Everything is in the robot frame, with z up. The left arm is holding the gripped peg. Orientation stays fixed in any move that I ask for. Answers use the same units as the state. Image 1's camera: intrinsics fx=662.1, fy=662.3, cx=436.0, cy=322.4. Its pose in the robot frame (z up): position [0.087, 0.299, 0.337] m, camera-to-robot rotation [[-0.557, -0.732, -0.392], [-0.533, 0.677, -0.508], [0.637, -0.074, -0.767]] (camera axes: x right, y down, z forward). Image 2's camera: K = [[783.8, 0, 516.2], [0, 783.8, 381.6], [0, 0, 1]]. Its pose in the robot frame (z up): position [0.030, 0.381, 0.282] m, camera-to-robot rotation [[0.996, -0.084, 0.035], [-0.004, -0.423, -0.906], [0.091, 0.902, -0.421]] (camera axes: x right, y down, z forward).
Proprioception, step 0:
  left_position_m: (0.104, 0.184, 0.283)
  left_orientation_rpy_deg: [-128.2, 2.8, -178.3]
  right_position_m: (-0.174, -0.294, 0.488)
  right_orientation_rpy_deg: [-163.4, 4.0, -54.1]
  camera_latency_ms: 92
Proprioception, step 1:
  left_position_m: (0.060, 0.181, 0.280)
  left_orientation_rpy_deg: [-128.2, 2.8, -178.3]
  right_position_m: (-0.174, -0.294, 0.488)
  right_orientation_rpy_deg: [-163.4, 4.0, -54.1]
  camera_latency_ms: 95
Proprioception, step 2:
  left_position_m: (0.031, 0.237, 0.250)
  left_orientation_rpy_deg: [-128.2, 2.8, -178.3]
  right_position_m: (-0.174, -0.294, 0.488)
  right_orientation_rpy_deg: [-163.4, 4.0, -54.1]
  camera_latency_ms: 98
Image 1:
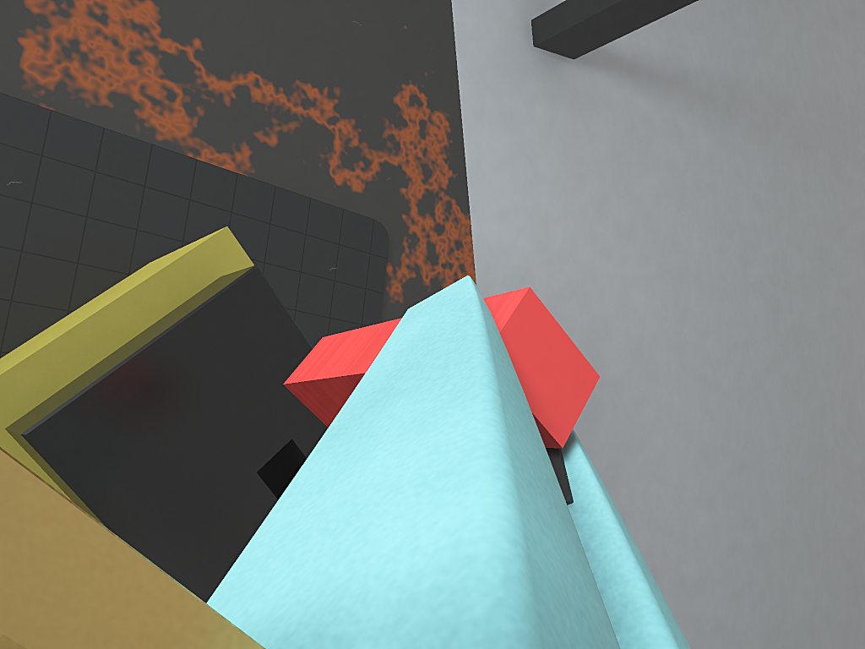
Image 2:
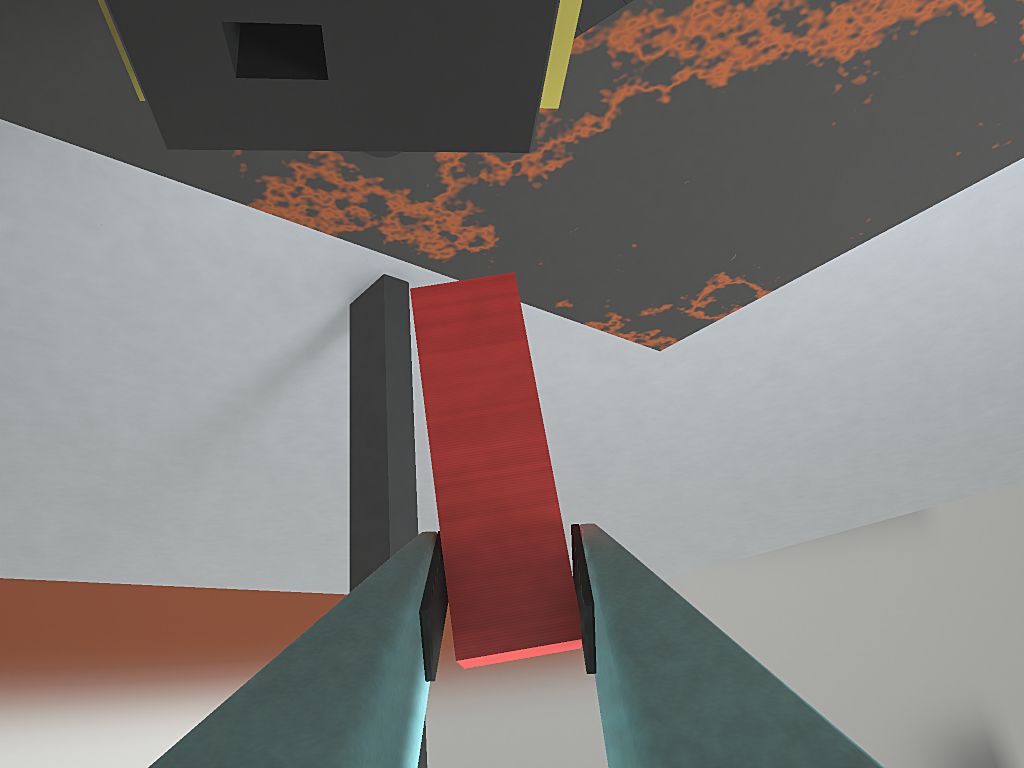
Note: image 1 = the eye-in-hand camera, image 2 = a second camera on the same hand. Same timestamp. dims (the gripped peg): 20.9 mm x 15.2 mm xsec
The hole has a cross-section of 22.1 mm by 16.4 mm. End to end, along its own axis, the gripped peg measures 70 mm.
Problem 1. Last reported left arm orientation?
[-128.2, 2.8, -178.3]
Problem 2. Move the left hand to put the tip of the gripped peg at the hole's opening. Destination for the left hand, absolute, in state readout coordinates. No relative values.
(-0.009, 0.241, 0.180)
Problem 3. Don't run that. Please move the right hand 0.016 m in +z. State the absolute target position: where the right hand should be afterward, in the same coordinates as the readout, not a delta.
(-0.174, -0.294, 0.504)
